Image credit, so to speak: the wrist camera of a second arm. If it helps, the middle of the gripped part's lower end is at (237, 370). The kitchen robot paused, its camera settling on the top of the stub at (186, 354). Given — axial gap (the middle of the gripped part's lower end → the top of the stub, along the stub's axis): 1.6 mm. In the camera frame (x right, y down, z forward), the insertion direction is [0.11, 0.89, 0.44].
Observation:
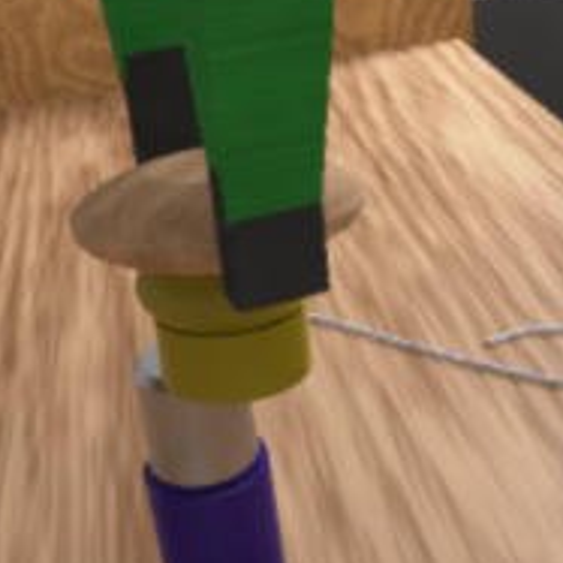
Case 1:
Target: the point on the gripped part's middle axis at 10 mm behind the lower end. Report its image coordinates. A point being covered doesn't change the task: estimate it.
(232, 326)
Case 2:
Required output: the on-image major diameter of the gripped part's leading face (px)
150
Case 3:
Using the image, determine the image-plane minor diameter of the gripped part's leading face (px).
63
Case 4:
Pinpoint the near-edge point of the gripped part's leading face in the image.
(244, 403)
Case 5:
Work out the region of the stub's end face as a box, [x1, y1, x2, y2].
[138, 330, 234, 379]
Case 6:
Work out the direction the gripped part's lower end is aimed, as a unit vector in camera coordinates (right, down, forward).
[0.09, 0.93, 0.35]
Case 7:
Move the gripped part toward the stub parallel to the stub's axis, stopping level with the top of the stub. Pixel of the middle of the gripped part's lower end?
(238, 377)
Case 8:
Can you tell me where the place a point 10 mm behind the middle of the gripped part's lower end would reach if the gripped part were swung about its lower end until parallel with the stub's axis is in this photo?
(230, 328)
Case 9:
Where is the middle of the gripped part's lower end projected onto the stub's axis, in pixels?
(185, 347)
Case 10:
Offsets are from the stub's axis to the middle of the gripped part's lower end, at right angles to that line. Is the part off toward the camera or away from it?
toward
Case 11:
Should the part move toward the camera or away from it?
away
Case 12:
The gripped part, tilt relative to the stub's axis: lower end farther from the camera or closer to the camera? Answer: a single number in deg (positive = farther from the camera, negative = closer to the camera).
-5
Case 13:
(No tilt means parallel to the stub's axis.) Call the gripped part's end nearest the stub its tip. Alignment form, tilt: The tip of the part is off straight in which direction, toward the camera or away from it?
The tip is off straight by 5° toward the camera.
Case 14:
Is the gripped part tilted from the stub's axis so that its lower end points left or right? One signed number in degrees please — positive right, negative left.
-2
